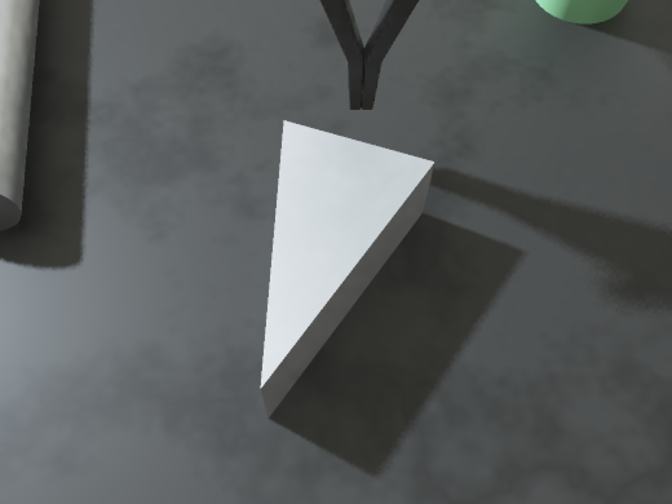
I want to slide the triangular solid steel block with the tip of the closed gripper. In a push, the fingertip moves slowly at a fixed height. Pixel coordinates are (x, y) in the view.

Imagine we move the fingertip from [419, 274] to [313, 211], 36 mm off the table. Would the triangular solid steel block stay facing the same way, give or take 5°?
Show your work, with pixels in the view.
In the view, it goes mostly left.
The center of mass is at [328, 239]. Projected to the push's height, it's at [329, 220].
The push's line passes through the center of mass.
Pushing left, through the center of mass, slides it with almost no turn.
Answer: Yes.
